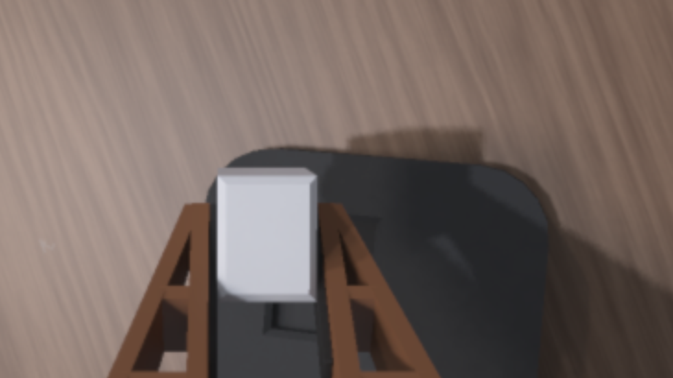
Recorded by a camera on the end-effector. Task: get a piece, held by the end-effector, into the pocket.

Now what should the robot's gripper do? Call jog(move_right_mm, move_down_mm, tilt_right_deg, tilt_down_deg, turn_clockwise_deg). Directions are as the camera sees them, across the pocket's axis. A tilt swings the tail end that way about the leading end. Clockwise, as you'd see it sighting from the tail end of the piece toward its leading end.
jog(2.7, 11.0, -14, 0, 4)
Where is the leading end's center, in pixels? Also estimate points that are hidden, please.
(261, 223)
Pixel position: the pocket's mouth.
(321, 277)
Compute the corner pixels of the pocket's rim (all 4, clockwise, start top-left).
(278, 214), (375, 223), (365, 341), (269, 329)
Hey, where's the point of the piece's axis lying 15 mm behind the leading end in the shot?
(265, 234)
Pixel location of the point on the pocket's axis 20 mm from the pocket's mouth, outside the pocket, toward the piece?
(298, 295)
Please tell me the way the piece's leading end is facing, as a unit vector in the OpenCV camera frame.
[0.00, -0.04, 1.00]
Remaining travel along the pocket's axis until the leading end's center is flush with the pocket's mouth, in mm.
Hard to tell when looking along the axis: about 21 to 41 mm. A look from the side would settle it.
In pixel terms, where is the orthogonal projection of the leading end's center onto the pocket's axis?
(281, 308)
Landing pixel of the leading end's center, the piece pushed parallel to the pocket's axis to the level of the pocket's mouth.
(304, 205)
